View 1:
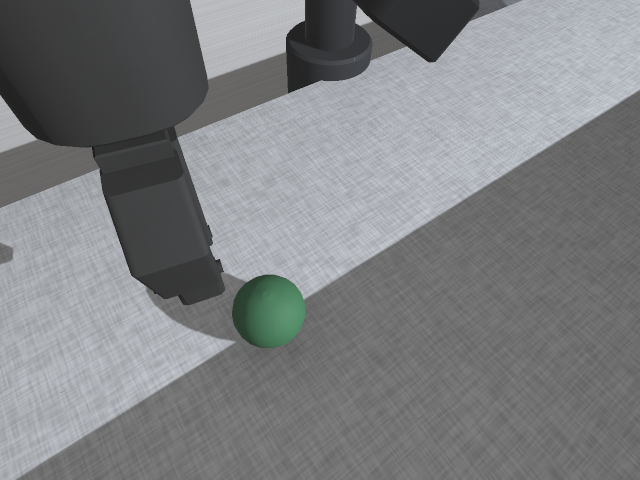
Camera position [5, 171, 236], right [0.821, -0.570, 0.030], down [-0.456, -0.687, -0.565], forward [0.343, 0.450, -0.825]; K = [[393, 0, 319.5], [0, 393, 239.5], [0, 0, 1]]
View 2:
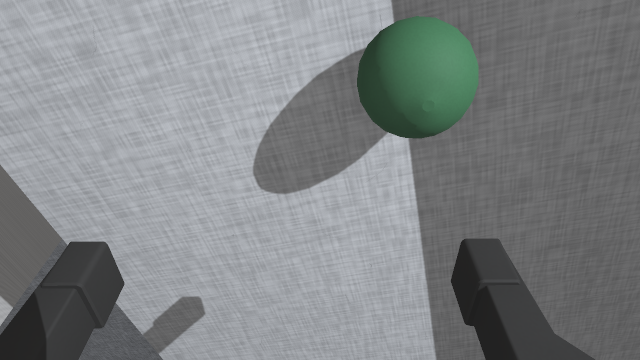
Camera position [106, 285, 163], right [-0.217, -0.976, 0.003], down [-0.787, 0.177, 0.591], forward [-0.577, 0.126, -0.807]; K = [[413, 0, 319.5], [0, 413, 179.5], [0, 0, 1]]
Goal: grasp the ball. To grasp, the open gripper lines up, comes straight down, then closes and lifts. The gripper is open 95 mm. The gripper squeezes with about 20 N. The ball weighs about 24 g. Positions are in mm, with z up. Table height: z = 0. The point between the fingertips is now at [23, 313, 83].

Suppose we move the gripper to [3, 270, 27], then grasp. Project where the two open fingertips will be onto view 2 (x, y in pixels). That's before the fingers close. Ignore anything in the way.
[293, 174] and [527, 173]

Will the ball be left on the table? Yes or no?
Yes

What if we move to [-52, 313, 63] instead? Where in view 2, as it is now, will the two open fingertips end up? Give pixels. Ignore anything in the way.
[224, 345] and [447, 344]

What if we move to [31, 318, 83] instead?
[86, 246] and [436, 243]

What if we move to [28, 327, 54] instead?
[104, 193] and [387, 191]
